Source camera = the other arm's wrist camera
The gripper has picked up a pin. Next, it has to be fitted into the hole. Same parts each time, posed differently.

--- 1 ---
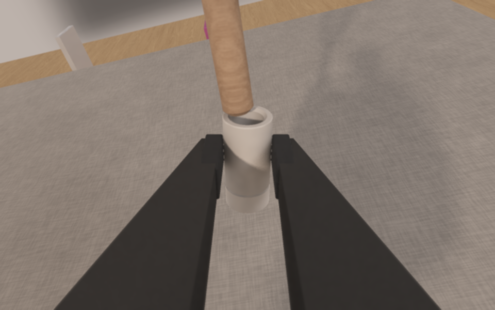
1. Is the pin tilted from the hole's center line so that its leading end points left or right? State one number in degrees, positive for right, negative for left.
8

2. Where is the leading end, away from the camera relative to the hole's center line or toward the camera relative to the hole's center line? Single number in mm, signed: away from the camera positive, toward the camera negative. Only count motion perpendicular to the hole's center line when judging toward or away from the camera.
0.1
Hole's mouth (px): (247, 115)
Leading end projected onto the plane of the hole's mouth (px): (238, 115)
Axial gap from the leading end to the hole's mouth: 1.6 mm

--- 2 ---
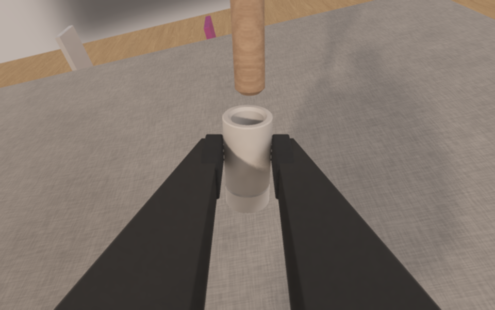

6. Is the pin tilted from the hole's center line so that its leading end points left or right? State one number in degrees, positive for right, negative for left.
2

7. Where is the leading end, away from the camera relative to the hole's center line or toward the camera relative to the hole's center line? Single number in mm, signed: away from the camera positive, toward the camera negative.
8.7
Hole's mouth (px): (247, 115)
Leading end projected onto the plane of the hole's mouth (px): (250, 105)
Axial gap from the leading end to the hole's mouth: 6.0 mm

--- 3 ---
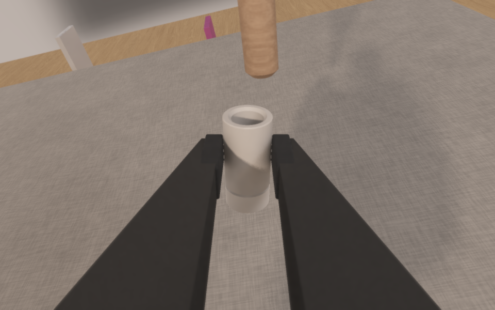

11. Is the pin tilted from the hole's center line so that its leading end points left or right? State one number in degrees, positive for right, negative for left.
6

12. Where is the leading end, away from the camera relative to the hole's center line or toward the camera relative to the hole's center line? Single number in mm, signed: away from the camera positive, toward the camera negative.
-0.4
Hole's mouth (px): (247, 115)
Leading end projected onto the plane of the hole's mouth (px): (261, 116)
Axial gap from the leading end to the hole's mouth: 16.9 mm
